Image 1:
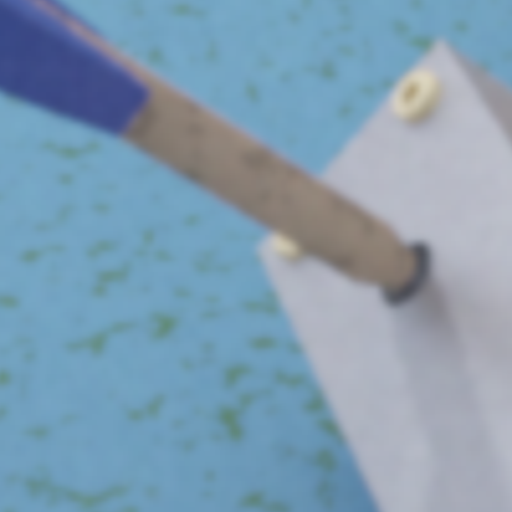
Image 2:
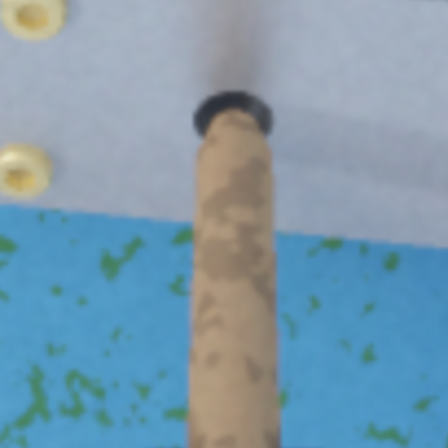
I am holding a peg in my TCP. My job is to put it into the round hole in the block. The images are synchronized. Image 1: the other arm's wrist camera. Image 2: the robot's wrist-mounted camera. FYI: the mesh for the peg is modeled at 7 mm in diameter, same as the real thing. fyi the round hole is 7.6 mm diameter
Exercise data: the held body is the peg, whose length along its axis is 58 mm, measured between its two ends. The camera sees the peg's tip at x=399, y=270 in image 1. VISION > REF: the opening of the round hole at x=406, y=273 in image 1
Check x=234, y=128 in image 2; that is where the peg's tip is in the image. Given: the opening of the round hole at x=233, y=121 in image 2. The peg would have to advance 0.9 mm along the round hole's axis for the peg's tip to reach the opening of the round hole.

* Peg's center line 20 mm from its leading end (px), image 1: x=252, y=178
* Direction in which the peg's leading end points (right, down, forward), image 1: [0.69, 0.45, 0.57]
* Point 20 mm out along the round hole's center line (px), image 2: x=233, y=280
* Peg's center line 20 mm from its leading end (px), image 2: x=234, y=290
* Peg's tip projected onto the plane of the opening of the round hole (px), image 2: x=234, y=121
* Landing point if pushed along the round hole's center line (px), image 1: x=406, y=274
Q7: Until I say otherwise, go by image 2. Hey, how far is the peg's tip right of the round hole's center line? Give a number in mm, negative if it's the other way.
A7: 0
